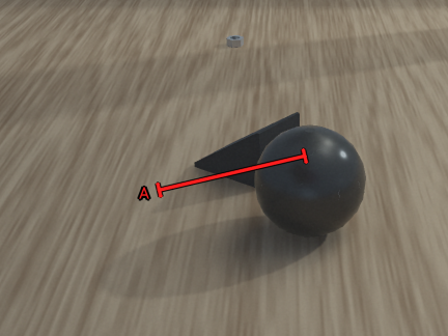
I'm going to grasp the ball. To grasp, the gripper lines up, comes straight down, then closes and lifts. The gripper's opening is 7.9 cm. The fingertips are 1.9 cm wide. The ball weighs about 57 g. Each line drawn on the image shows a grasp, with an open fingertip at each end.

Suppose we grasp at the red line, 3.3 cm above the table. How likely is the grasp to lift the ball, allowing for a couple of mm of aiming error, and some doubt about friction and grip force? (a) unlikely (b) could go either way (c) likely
a
